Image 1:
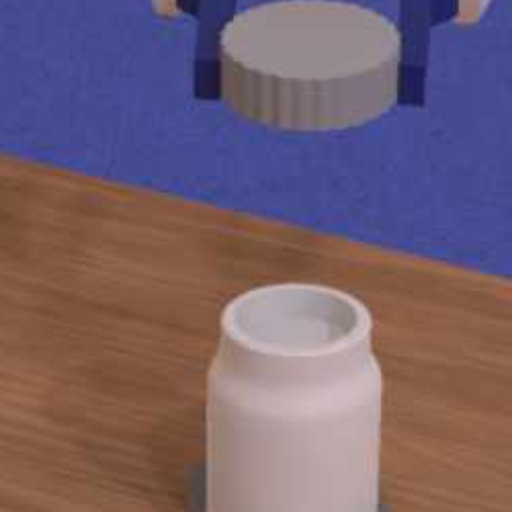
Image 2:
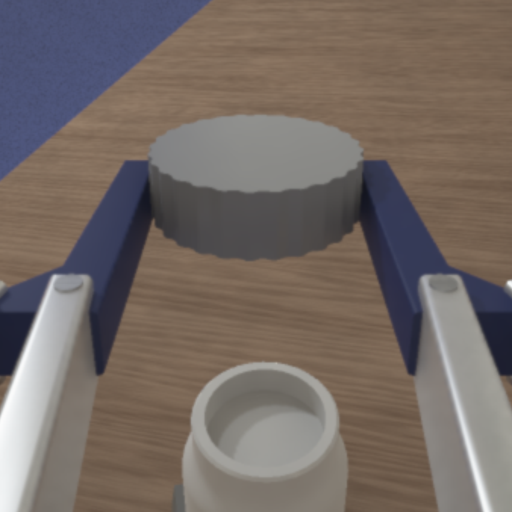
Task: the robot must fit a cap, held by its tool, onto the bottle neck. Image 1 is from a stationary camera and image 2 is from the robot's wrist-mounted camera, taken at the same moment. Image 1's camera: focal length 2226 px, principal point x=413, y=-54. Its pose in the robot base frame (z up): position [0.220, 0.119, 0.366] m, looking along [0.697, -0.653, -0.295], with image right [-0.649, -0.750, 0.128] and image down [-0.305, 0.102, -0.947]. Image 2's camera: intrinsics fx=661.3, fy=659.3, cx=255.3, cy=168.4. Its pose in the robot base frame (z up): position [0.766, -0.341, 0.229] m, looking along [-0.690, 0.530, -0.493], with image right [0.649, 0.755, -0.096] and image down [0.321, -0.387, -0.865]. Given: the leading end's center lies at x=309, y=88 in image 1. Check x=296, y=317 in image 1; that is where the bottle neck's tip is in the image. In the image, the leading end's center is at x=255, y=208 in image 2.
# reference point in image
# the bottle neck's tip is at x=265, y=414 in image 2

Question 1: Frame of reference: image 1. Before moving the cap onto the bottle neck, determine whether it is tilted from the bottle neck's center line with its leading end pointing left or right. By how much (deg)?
right, 1°

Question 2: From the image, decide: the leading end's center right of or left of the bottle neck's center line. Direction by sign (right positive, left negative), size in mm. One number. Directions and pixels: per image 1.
2

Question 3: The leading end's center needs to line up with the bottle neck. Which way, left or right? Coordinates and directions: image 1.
left

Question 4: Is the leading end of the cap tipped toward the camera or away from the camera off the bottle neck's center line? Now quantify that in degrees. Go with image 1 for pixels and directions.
away, 6°
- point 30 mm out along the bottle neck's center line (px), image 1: x=298, y=222
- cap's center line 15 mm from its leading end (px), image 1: x=310, y=40
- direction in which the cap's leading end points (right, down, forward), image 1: [-0.03, 0.91, 0.41]
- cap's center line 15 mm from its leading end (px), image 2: x=255, y=150
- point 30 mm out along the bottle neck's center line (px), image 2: x=265, y=337
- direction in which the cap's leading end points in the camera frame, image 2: [0.00, 0.92, 0.39]
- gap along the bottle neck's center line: 71 mm
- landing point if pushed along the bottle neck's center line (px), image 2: x=257, y=414
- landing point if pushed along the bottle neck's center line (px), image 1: x=304, y=317
